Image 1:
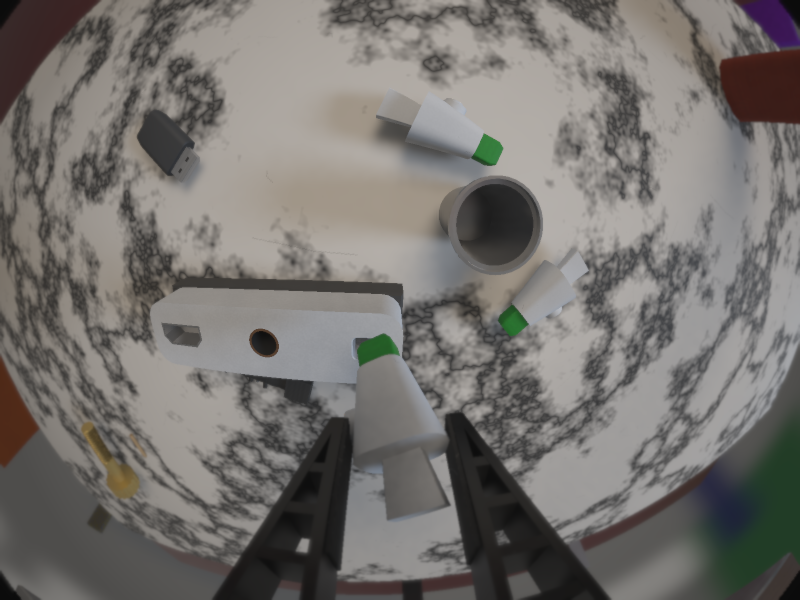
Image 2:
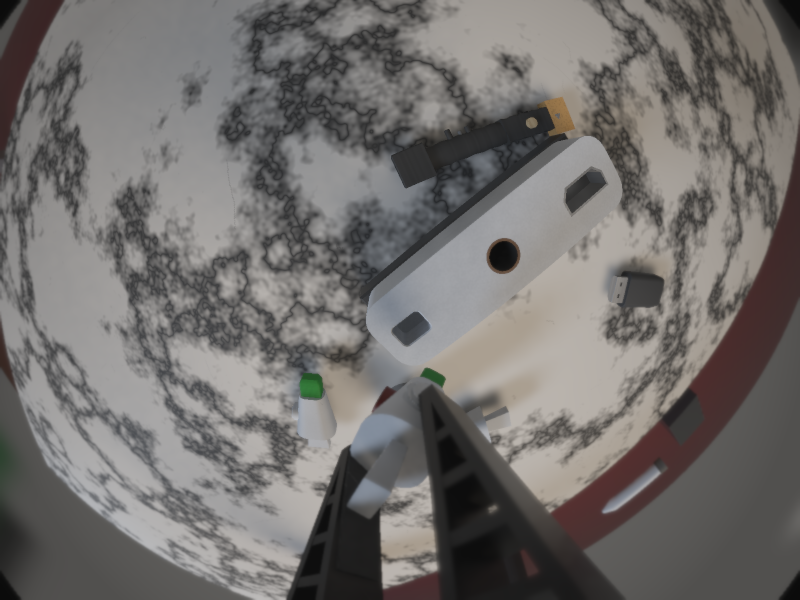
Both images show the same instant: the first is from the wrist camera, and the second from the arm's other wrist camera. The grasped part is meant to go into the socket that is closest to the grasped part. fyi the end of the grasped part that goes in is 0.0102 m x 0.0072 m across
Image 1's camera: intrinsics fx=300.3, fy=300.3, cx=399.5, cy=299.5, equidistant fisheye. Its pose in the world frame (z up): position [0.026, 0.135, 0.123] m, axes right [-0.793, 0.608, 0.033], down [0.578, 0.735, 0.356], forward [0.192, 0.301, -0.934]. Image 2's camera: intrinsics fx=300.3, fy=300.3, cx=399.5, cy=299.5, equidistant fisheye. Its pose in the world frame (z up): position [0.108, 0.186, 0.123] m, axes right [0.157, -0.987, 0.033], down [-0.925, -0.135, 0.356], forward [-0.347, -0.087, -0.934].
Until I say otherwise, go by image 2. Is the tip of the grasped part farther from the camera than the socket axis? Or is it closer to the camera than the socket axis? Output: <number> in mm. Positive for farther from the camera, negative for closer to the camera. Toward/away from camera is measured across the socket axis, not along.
11.1
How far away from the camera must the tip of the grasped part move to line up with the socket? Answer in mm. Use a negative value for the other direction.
-11.1
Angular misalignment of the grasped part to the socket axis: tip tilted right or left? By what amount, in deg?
right, 19°
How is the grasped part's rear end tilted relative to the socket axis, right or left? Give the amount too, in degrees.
left, 19°
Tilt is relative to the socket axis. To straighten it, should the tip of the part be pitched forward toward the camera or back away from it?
The tip should be pitched forward toward the camera.
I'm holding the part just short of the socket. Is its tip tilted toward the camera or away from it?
Away from the camera.
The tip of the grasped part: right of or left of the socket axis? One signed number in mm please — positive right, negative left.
3.2
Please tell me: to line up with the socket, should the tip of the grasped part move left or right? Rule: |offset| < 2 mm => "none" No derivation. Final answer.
left
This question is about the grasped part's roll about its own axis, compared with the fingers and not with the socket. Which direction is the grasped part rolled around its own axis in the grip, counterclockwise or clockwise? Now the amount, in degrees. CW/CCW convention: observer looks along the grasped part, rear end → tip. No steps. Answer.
counterclockwise, 21°
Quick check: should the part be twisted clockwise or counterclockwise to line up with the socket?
clockwise
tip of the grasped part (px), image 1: (376, 343)
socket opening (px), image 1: (369, 349)
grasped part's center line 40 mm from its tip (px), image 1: (410, 480)
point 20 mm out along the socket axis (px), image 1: (365, 384)
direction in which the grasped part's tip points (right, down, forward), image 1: [-0.22, -0.62, 0.75]
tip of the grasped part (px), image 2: (430, 380)
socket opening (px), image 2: (411, 329)
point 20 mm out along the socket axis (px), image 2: (416, 361)
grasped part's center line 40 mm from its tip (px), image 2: (382, 473)
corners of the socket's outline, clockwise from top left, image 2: (389, 330), (416, 309), (432, 327), (406, 347)
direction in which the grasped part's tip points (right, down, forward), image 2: [0.32, -0.24, 0.91]
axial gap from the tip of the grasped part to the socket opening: 15.4 mm
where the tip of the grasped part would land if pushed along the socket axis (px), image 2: (425, 355)
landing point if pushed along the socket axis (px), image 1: (377, 320)
